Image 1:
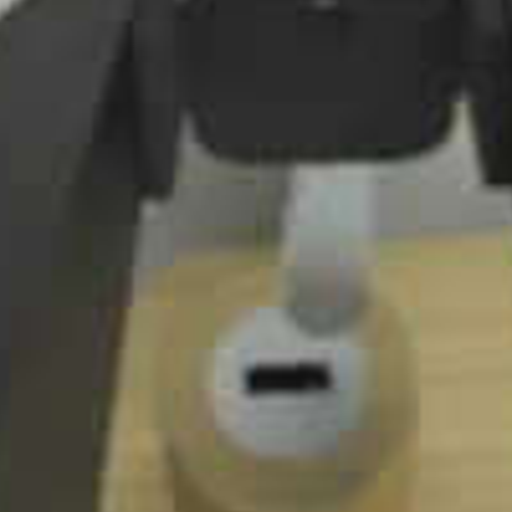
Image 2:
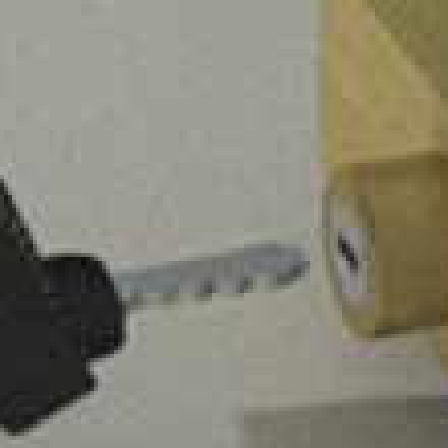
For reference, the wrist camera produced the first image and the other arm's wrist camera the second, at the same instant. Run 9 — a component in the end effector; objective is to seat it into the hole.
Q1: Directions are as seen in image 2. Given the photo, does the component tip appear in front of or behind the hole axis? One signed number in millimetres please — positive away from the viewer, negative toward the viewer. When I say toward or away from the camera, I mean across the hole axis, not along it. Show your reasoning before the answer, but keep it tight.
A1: Image 2: tip at (304, 261), hole at (348, 254)
Image 1: tip at (321, 325), hole at (286, 378)
Let g be the gap along the axis, d the offset away from image 2's camera, and s the offset downward in image 2
s ≈ -0.1 mm
In image 2 it looks 5.6 mm out along the axis: 0.96 g + 0.29 d = 5.6
In image 1 it looks 3.1 mm across the axis (right is positive): 0.84 d - 0.54 s = 3.1
Solving: g = 4.7 mm, d = 3.6 mm
Answer: +3.6
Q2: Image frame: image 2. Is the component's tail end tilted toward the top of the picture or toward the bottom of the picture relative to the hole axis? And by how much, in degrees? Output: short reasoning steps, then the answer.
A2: Tip at (304, 261)
30 mm back along its center line: (63, 308)
If it were straight, that would be at (64, 303)
The difference has a component of 4.7 px toward the bottom of the picture
At about 8.37 px/mm, that's 4.7 / 8.37 = 0.6 mm
Its tail end leans asin(0.6 / 30) = 1° that way, so its tip points toward the top of the picture
Answer: 1° down
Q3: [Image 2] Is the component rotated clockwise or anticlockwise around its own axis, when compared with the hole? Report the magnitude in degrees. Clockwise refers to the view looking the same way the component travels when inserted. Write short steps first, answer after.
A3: Across its tip, its midline runs from (304, 253) to (304, 268)
Matched to the hole, that would run from (304, 252) to (304, 269)
So it's rolled about 2° clockwise
Answer: 2° clockwise
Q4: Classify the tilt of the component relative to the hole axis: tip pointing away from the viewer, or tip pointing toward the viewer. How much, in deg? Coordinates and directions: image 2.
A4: 2° toward
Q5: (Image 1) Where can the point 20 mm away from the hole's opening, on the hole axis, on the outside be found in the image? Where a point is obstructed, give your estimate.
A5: (278, 246)
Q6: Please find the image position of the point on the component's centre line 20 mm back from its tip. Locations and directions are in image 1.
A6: (322, 176)
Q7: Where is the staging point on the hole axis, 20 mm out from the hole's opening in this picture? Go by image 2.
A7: (191, 282)
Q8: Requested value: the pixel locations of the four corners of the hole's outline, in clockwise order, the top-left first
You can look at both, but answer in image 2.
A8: (339, 230), (359, 260), (358, 278), (338, 248)
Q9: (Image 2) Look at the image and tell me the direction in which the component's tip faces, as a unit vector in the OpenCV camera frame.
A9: [0.92, -0.16, 0.36]
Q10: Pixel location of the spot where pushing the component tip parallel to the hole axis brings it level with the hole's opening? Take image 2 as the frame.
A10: (340, 254)
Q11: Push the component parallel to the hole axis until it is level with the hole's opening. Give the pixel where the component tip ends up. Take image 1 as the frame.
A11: (322, 354)
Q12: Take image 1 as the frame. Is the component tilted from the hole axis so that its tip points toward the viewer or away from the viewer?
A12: toward
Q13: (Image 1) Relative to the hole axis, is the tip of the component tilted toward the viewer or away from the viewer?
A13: toward
